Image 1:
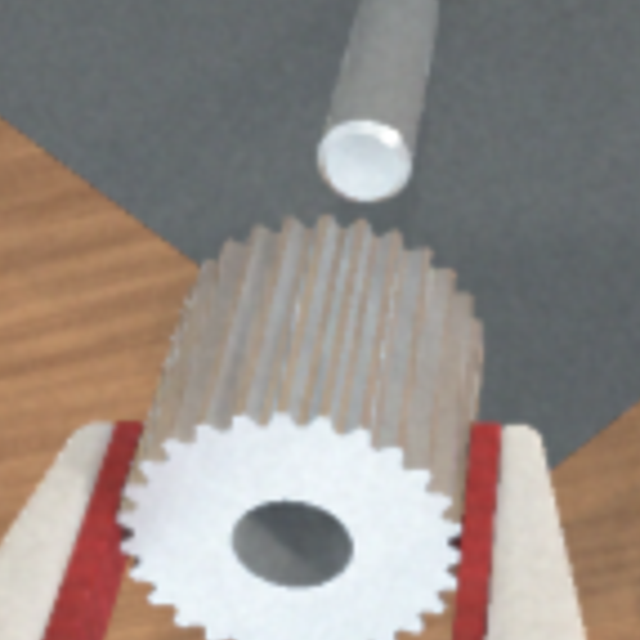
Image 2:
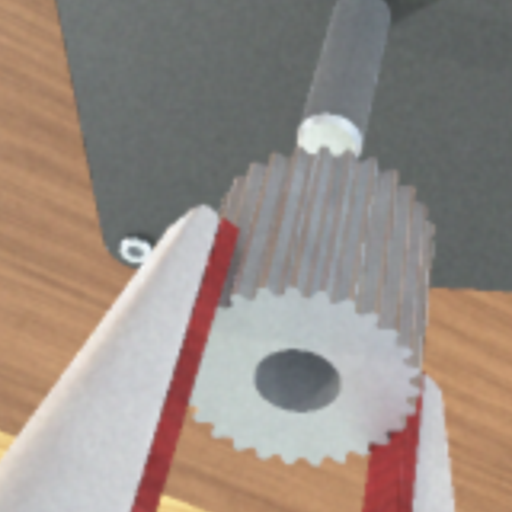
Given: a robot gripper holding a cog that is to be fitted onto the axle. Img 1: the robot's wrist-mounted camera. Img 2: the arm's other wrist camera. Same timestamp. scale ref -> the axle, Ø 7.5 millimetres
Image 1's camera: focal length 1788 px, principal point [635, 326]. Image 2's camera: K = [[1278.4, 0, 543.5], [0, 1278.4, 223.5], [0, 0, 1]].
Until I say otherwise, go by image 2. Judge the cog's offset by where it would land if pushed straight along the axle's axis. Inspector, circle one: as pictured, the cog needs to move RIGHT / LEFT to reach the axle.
Left
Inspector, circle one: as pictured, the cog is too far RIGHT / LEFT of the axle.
Right
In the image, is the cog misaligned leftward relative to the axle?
No
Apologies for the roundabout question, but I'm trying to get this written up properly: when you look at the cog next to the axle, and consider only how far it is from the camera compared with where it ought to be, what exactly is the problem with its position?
It's too close to the camera
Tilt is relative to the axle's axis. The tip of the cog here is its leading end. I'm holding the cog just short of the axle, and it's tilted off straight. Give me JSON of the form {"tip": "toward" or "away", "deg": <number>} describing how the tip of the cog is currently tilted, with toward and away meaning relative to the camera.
{"tip": "away", "deg": 2}
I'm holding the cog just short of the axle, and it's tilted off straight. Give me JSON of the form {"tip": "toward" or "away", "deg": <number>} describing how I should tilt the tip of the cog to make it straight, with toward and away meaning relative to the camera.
{"tip": "toward", "deg": 2}
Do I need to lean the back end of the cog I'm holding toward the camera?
No.
